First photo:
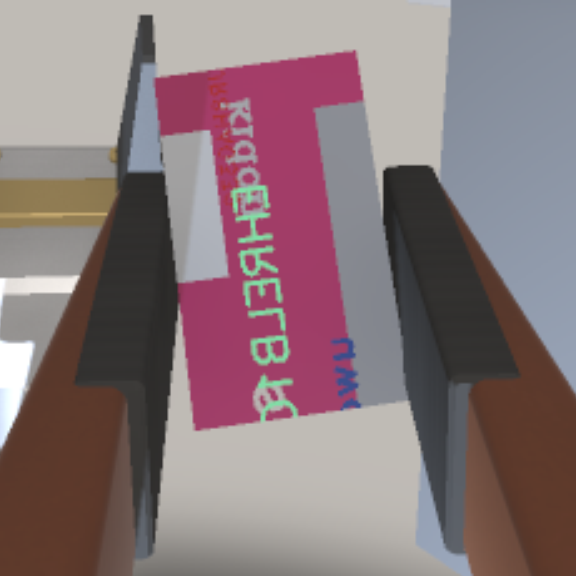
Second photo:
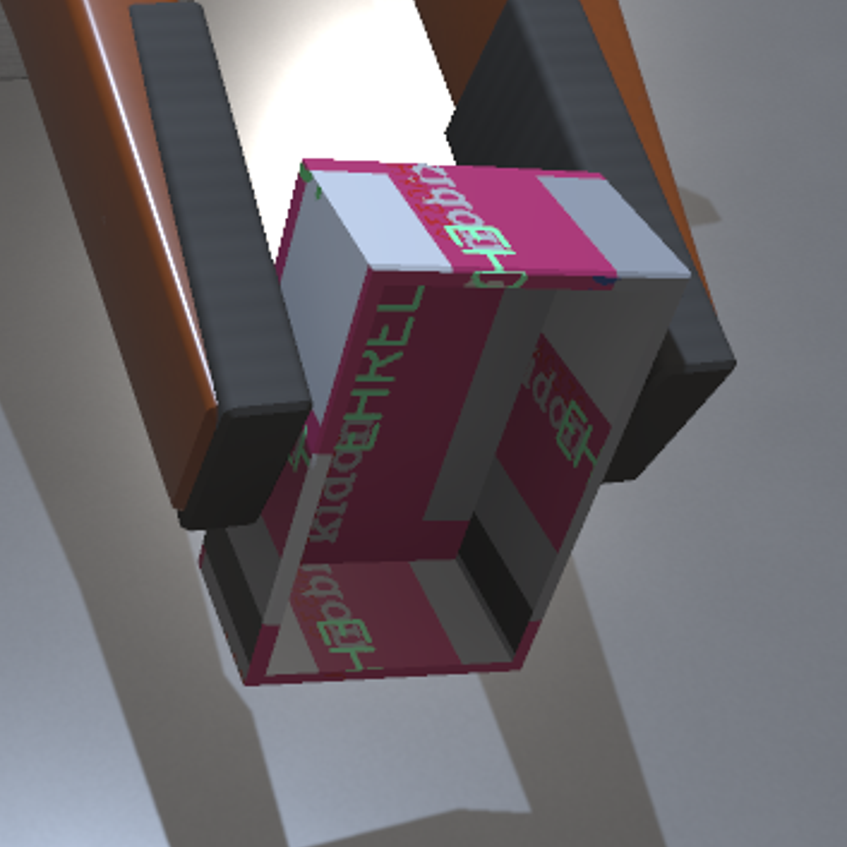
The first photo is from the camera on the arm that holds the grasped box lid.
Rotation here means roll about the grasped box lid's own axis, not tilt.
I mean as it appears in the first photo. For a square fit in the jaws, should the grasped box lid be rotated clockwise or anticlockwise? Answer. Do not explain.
Clockwise
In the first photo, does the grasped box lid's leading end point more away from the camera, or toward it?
Away
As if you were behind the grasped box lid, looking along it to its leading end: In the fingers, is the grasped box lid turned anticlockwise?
Yes
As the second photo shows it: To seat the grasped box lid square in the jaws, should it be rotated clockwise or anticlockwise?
Anticlockwise
